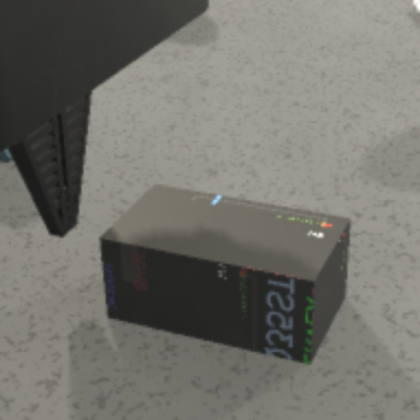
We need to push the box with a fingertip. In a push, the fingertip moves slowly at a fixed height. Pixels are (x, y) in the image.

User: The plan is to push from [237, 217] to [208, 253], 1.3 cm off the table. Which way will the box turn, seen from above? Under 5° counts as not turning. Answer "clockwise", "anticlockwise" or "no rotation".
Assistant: anticlockwise
